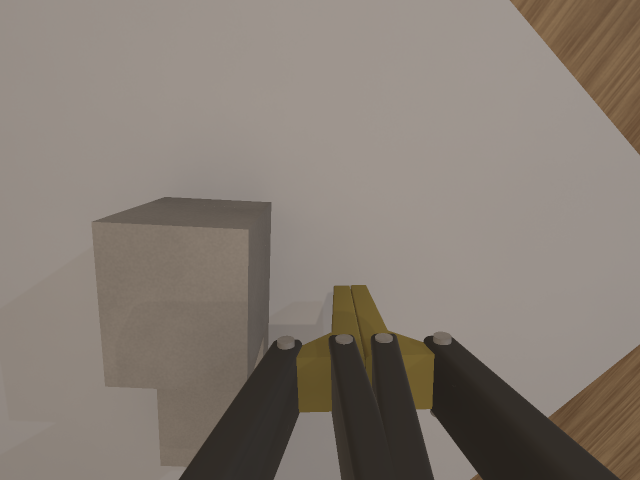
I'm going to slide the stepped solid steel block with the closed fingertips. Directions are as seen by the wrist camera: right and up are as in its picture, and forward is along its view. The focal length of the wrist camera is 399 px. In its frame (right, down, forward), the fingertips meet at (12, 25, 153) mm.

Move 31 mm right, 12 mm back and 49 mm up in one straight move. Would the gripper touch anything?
No.
